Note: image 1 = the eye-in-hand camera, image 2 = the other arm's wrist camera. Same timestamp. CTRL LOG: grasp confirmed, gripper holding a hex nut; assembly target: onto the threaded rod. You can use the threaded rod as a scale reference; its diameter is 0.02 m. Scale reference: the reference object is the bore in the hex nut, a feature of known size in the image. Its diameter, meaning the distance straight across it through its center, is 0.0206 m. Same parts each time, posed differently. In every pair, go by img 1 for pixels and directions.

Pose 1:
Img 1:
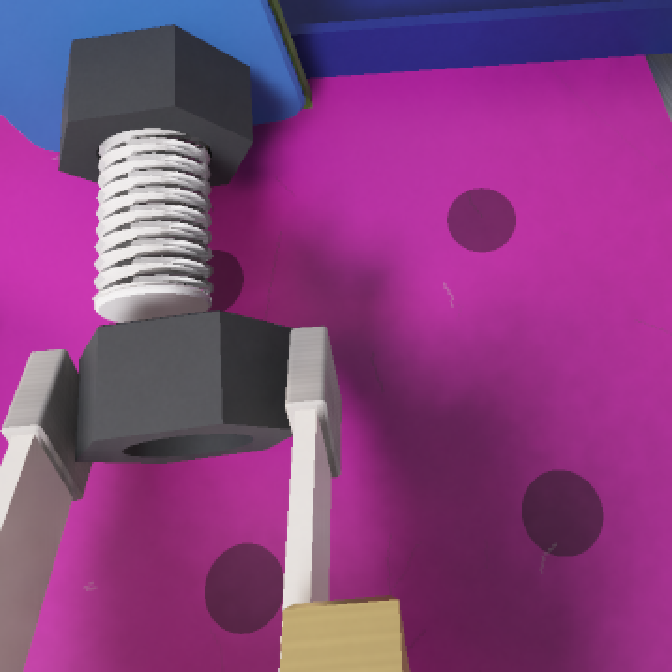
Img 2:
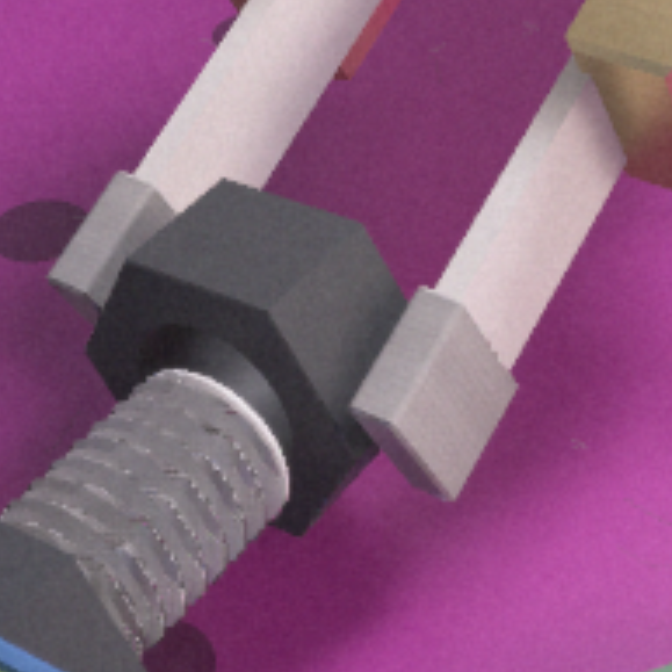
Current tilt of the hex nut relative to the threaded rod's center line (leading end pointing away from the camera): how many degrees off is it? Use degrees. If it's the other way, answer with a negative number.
0
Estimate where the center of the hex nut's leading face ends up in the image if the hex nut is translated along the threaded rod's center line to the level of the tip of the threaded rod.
[187, 308]

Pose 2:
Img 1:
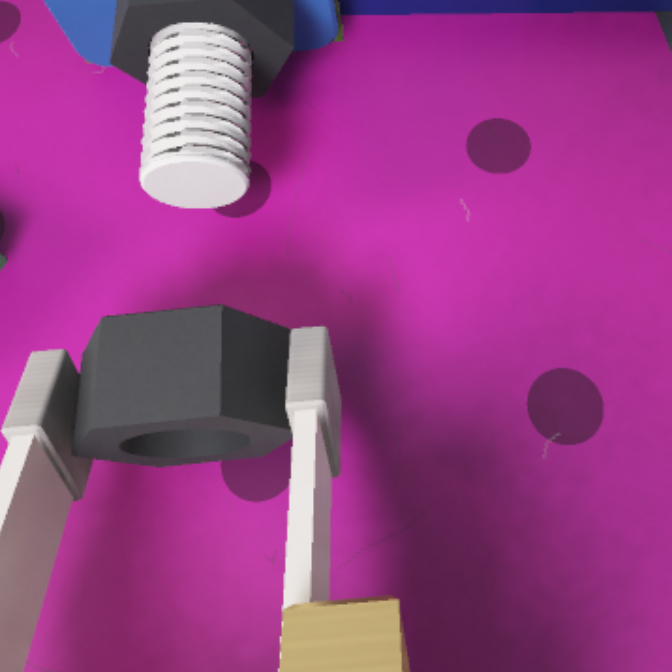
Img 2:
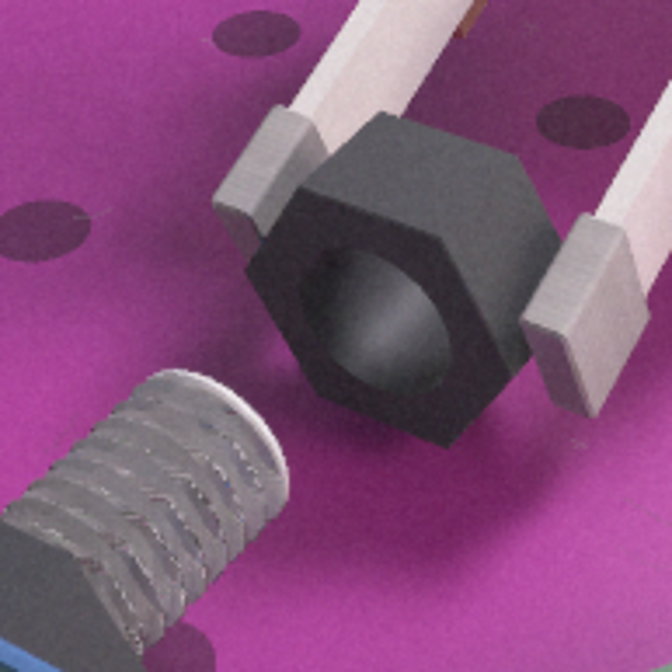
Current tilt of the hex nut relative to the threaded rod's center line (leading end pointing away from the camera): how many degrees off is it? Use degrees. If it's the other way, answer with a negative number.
1
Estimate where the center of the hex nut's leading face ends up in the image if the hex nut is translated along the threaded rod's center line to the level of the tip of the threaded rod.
[197, 196]
